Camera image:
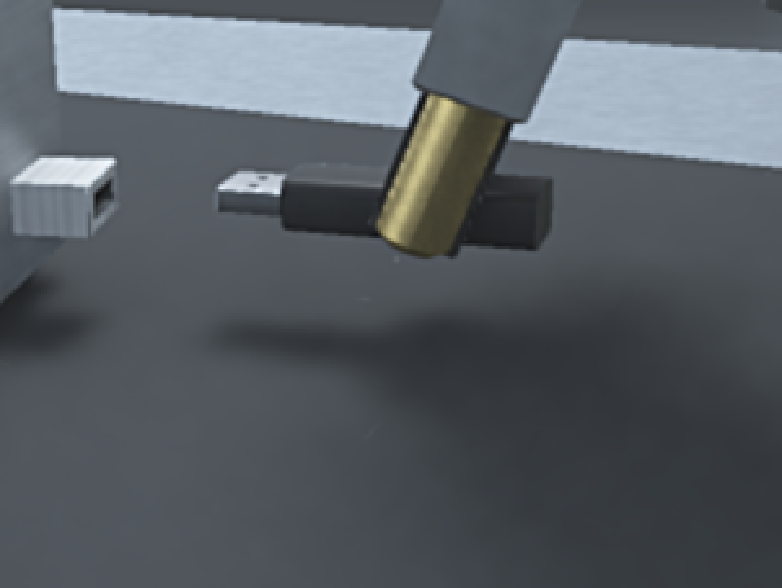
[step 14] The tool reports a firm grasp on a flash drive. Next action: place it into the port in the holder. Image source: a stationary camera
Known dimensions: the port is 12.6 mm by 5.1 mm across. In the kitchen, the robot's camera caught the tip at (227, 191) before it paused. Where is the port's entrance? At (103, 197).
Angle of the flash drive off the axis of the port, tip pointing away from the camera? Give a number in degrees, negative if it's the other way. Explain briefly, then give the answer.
If it were straight, the flash drive would be seen about 77° from end-on
It's seen about 71° from end-on
Its back end leans 77 - 71 = 6° towards the camera, so its tip points away from the camera
=> 6
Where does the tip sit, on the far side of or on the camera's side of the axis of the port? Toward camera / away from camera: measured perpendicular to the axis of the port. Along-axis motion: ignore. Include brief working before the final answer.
Tip at (227, 191), port at (103, 197)
Gap along the axis ≈ 21.5 mm
Pushed straight in, it lands at (113, 187)
Its miss has a component of 9.9 px away from the camera
Scale that way ≈ 1.55 px/mm
Offset = 9.9 / 1.55 = 6.4 mm
=> Far side
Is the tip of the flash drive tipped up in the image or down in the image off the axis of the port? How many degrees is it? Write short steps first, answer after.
Tip at (227, 191)
50 mm back along its center line: (519, 212)
If it were straight, that would be at (524, 200)
The difference has a component of 11.5 px down in the image
At about 5.93 px/mm, that's 11.5 / 5.93 = 1.9 mm
Its back end leans asin(1.9 / 50) = 2° that way, so its tip points up in the image
=> Up, 2°
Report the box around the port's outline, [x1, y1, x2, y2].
[92, 175, 113, 220]
